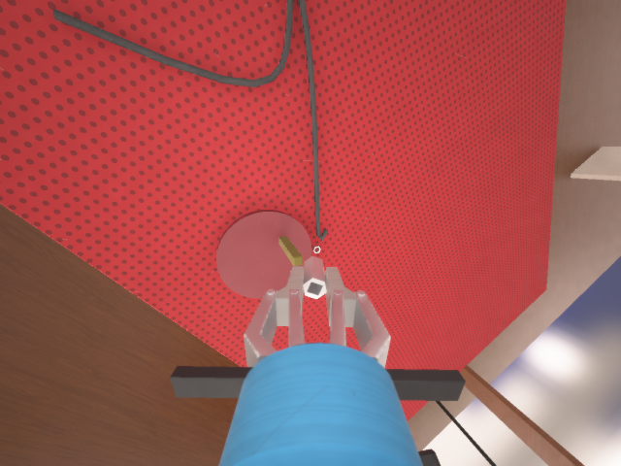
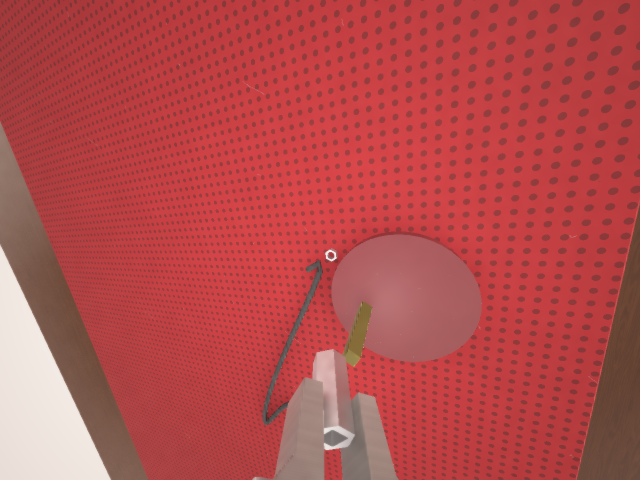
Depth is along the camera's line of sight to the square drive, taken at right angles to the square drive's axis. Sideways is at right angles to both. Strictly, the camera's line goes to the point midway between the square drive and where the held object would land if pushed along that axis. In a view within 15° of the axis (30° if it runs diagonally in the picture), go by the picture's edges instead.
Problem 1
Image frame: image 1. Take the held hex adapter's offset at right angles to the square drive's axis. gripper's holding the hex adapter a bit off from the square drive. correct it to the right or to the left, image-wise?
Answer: to the left

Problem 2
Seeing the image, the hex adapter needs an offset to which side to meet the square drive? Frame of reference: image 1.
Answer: The left

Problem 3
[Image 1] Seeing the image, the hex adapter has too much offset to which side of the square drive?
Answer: The right

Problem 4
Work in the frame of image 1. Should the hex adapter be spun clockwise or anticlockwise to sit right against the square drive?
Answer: anticlockwise

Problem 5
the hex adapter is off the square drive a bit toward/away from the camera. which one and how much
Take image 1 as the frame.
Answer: away, 7.1 mm

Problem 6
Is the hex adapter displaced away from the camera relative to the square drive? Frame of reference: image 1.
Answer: Yes

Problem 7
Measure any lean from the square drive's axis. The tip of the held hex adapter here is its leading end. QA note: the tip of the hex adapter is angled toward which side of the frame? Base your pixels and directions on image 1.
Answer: Right

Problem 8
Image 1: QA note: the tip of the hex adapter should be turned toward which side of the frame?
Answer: Left
